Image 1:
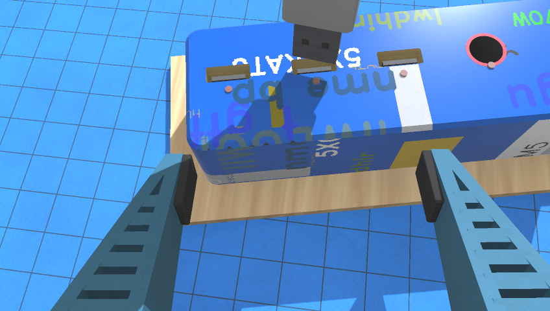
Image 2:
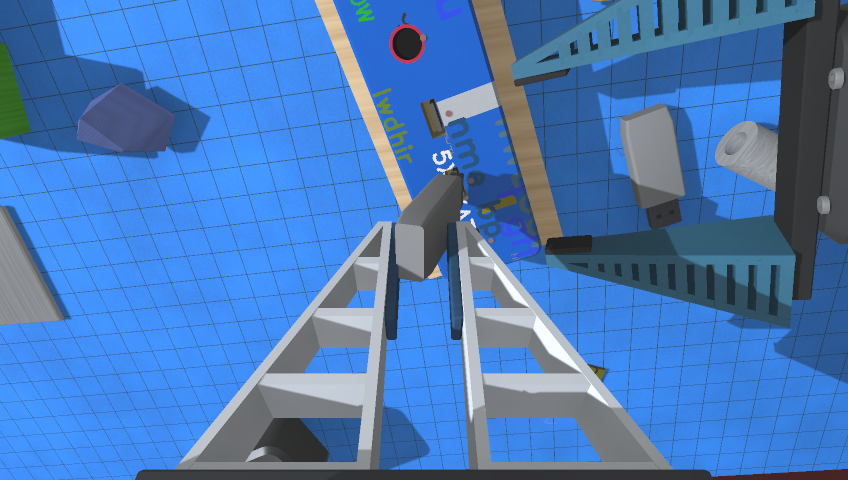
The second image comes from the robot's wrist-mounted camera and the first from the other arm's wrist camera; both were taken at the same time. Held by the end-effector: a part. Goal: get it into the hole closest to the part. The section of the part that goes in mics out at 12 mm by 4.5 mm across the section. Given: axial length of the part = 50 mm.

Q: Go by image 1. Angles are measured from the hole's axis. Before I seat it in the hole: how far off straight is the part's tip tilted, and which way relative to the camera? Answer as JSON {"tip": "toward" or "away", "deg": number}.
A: {"tip": "toward", "deg": 15}
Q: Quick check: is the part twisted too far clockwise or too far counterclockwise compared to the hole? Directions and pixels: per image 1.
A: clockwise
